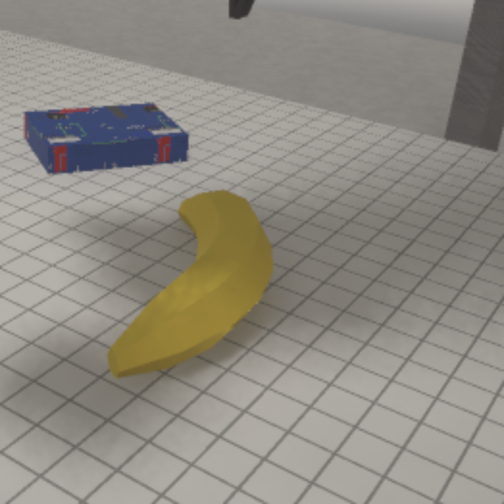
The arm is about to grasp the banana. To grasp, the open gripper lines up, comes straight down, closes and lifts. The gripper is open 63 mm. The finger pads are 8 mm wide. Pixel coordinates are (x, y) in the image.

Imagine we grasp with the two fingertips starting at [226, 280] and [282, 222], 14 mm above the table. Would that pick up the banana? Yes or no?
No
